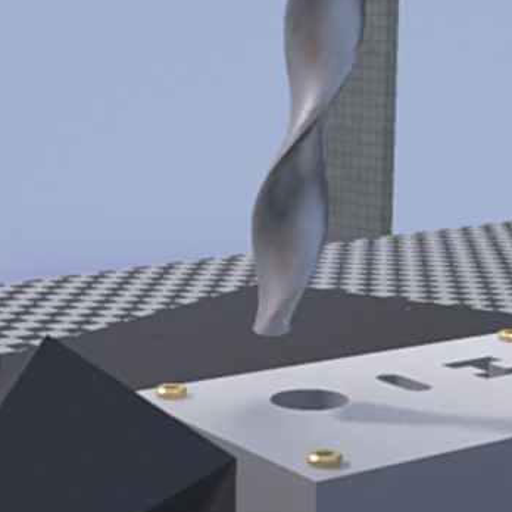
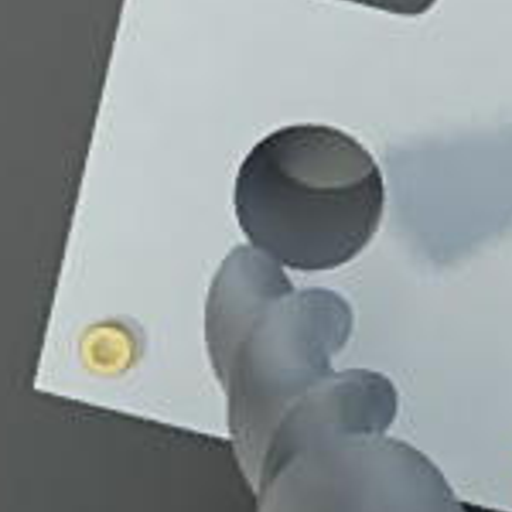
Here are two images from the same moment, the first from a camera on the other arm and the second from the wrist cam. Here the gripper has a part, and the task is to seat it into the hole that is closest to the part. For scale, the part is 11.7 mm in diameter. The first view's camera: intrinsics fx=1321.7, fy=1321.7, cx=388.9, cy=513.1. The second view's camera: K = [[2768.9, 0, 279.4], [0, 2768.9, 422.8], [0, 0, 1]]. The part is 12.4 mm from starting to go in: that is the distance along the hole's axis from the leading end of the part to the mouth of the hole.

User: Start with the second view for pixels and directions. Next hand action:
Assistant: Swing the part's back end 8° left and 5° down in the image, pivoting on its leading end. Move the part 2.6 mm right and 6.2 mm up in the image. Then push it straight in.
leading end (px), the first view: (271, 327)
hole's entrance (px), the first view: (309, 399)
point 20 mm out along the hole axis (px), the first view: (310, 276)
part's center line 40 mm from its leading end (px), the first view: (317, 62)
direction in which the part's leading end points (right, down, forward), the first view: [-0.20, 0.91, 0.36]
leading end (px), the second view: (268, 306)
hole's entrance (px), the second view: (309, 197)
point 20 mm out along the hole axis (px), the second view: (294, 256)
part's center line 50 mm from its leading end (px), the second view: (326, 450)
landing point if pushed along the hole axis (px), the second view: (278, 267)
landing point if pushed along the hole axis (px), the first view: (272, 404)
